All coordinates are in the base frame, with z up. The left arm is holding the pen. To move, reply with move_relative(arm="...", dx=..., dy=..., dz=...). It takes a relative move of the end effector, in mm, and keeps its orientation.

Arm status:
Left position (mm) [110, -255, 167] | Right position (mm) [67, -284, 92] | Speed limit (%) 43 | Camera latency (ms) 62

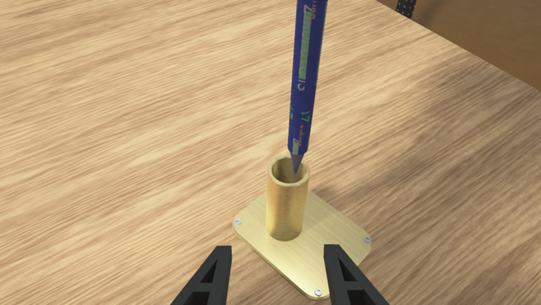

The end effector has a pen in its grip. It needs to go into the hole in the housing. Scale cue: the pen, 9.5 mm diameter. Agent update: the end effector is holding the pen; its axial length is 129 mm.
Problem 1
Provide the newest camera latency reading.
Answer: 62 ms
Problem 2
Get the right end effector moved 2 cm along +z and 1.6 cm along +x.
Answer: move_relative(arm="right", dx=16, dy=0, dz=20)
